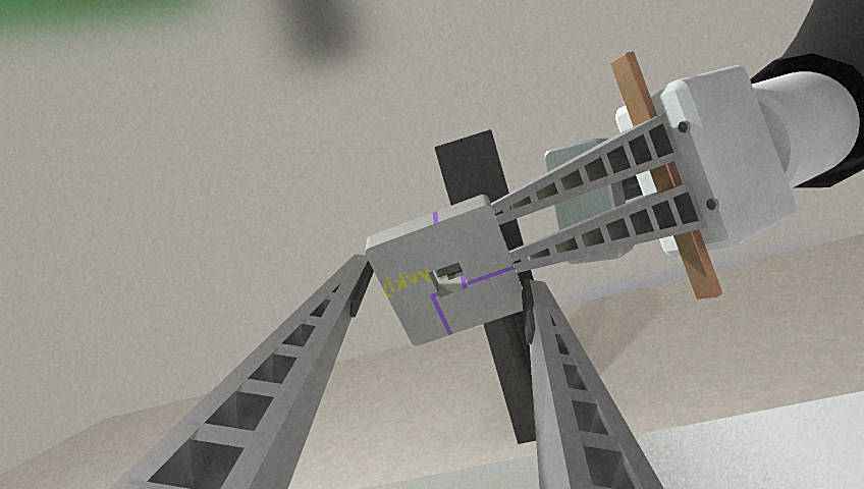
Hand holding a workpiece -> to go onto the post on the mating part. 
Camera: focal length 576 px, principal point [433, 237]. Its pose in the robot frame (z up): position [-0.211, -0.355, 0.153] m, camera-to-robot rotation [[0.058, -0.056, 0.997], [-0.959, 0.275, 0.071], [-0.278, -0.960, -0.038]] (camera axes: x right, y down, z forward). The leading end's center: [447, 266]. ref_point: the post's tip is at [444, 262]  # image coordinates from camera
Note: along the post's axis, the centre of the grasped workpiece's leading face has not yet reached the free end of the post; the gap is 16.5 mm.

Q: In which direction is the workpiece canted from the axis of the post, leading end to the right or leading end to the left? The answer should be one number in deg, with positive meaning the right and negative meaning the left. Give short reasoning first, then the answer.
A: Leading end at [447, 266]
10 mm back along its center line: [450, 286]
If it were straight, that would be at [445, 269]
The difference has a component of 4.2 px to the right
At about 3.84 px/mm, that's 4.2 / 3.84 = 1.1 mm
Its tail end leans asin(1.1 / 10) = 6° that way, so its leading end points to the left
Final answer: -6

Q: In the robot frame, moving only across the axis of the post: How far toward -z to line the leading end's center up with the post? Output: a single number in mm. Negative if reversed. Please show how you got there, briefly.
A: Move to the right ≈ -1.5 mm, along [-0.01, -0.96, -0.28]
Move toward the bottom of the picture ≈ -0.2 mm, along [-0.04, 0.28, -0.96]
z: -1.5 × -0.28 + -0.2 × -0.96 = 0.6 mm
Final answer: -0.6

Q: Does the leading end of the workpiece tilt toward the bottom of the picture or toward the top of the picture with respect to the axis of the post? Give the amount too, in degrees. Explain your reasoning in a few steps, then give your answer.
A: Leading end at [447, 266]
10 mm back along its center line: [450, 286]
If it were straight, that would be at [445, 269]
The difference has a component of 17.9 px toward the bottom of the picture
At about 3.83 px/mm, that's 17.9 / 3.83 = 4.7 mm
Its tail end leans asin(4.7 / 10) = 28° that way, so its leading end points toward the top of the picture
Final answer: 28° up

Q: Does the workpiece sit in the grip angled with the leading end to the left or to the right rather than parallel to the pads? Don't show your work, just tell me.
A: left

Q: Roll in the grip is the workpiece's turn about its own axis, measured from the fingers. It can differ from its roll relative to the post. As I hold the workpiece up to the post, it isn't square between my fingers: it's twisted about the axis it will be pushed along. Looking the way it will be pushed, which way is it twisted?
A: Counterclockwise

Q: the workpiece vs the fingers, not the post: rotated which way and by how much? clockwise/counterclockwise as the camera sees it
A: counterclockwise, 28°

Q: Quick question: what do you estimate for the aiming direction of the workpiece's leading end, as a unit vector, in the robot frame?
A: [0.90, -0.02, 0.44]

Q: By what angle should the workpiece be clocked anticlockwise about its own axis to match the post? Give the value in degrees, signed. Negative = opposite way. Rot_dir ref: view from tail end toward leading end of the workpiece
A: -1

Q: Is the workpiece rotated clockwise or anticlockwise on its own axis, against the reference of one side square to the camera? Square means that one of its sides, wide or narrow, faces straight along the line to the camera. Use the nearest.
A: anticlockwise

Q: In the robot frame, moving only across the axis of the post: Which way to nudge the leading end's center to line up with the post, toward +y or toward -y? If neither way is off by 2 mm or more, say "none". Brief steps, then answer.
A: Move to the right ≈ -1.5 mm, along [-0.01, -0.96, -0.28]
Move toward the bottom of the picture ≈ -0.2 mm, along [-0.04, 0.28, -0.96]
y: -1.5 × -0.96 + -0.2 × 0.28 = 1.4 mm
Final answer: none

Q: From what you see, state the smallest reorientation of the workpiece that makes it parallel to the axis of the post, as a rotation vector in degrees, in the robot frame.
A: [0, 29, 1]

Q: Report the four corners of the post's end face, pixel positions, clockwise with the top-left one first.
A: [432, 256], [450, 250], [457, 268], [439, 275]

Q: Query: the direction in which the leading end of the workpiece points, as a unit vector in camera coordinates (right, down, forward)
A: [-0.05, -0.48, 0.88]

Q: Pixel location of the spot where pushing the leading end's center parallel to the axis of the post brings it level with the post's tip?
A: [449, 263]

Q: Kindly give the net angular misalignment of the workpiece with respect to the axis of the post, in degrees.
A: 29
